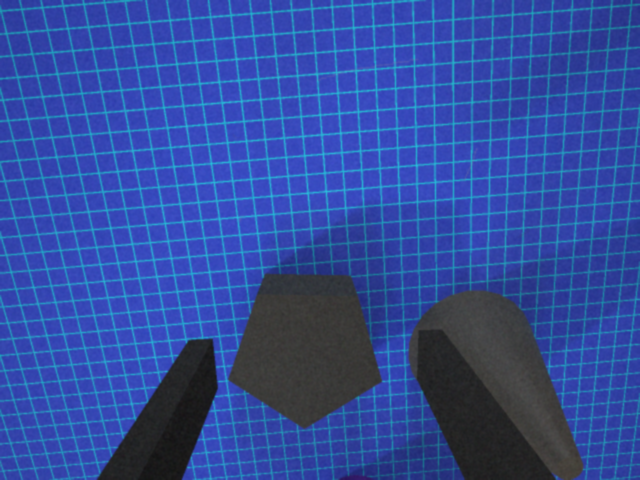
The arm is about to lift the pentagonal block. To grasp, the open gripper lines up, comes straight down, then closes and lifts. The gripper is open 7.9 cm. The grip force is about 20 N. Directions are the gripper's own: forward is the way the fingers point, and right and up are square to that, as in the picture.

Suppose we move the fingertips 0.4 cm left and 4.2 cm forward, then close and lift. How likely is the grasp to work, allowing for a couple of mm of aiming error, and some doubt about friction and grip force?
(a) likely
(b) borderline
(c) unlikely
b

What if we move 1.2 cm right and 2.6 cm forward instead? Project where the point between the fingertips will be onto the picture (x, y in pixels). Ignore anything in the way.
(341, 326)

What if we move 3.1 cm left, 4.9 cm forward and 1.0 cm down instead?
(258, 327)
